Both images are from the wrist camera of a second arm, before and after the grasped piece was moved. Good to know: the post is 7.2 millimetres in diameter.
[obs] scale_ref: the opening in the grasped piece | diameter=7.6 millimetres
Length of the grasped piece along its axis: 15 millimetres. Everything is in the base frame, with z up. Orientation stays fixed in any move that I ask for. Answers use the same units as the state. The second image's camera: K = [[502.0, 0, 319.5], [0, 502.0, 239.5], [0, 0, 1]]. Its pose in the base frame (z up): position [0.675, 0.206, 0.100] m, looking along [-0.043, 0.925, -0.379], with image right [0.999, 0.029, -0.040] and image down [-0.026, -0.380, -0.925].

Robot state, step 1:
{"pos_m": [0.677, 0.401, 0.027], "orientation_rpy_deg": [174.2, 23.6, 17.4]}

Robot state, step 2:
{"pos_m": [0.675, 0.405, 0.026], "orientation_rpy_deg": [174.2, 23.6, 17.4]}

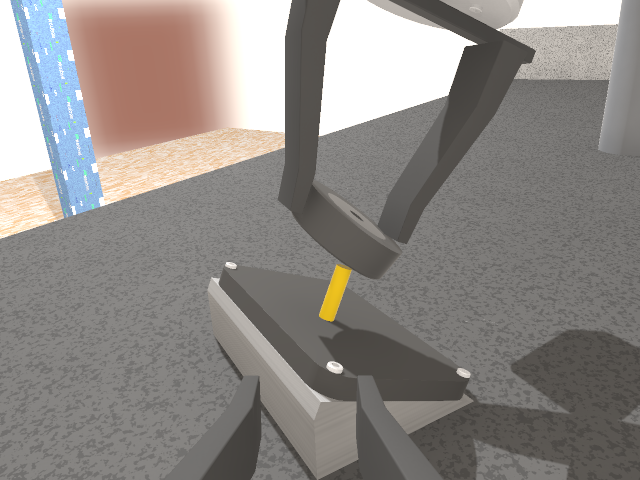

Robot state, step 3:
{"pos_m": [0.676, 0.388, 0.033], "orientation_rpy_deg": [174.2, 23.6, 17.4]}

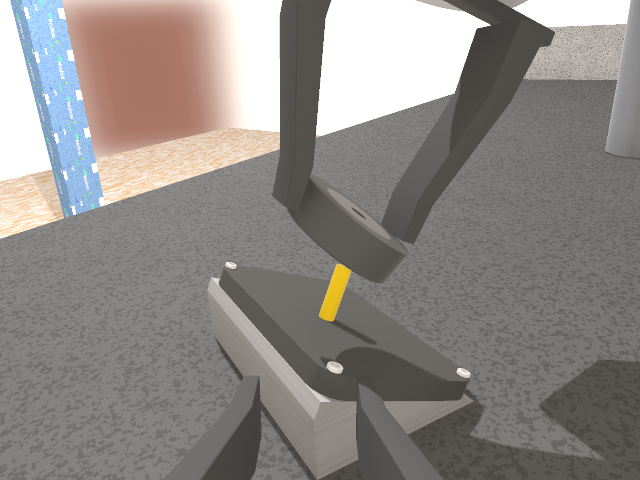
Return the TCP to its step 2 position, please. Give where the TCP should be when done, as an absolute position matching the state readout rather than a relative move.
[0.675, 0.405, 0.026]

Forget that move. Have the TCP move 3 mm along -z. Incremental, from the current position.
[0.000, 0.000, -0.003]
